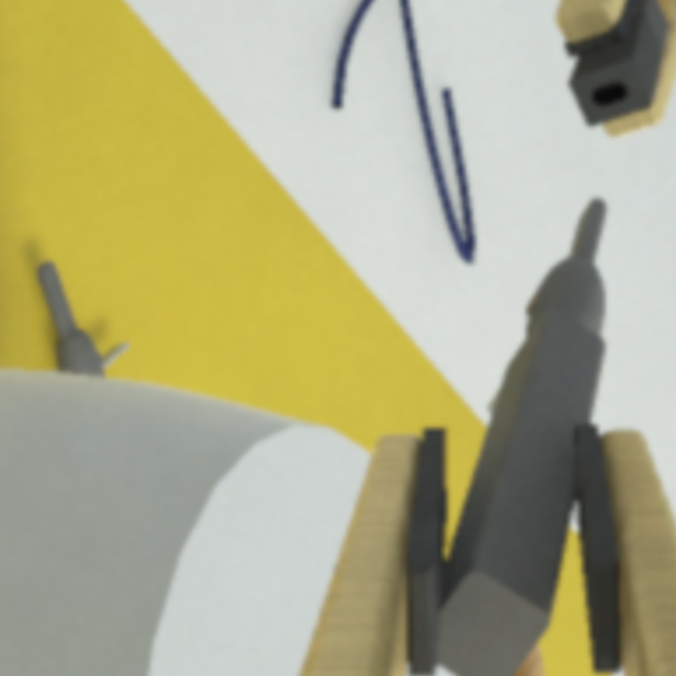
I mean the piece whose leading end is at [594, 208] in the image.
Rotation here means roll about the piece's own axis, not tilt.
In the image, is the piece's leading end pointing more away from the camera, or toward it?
Away
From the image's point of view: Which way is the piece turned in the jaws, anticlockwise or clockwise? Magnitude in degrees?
Clockwise, 30°
